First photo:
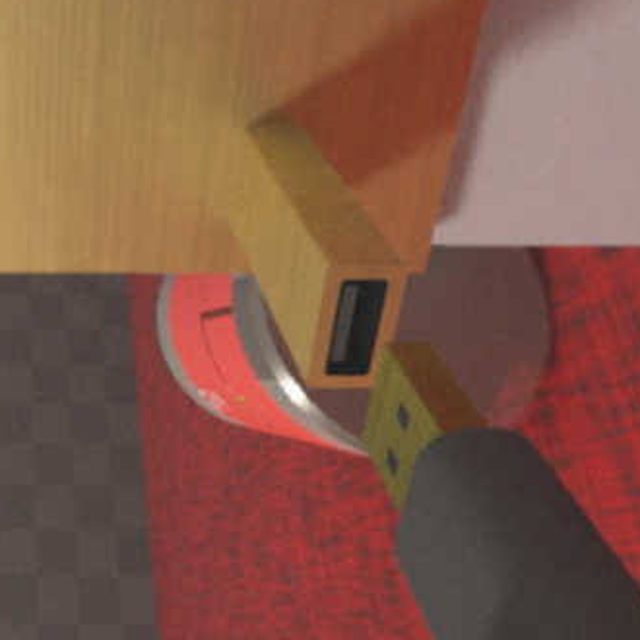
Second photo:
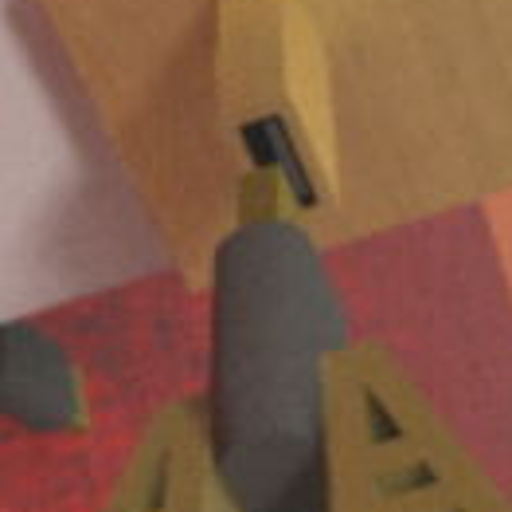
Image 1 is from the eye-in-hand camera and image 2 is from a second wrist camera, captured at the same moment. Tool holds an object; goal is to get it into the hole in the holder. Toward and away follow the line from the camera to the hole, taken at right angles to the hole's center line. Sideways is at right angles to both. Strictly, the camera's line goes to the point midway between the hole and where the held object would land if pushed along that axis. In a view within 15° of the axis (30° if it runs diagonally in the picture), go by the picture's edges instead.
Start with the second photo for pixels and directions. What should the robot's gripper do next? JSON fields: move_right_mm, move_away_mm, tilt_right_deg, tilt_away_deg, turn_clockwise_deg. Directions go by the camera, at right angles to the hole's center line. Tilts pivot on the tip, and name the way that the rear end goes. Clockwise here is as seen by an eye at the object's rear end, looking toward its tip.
{"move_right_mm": 0.1, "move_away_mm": -0.1, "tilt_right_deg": 0, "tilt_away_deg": 0, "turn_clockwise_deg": 0}
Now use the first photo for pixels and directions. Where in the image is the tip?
[394, 391]
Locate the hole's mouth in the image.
[355, 328]
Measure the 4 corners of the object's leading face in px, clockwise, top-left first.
[381, 340], [431, 340], [406, 440], [360, 440]
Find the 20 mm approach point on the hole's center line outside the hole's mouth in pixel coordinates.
[451, 490]
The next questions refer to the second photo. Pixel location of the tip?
[279, 215]
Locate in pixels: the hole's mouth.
[278, 166]
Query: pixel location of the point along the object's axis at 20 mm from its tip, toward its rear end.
[282, 343]
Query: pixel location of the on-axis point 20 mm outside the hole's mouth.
[282, 282]
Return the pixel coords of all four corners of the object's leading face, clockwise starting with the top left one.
[236, 175], [278, 161], [320, 254], [279, 267]
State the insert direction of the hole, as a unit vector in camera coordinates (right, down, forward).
[-0.03, -0.52, 0.85]
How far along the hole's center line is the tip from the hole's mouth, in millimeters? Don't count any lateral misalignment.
8.9 mm
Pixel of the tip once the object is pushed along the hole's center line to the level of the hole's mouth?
[277, 166]
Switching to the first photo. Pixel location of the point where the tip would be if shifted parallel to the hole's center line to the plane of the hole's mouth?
[357, 328]
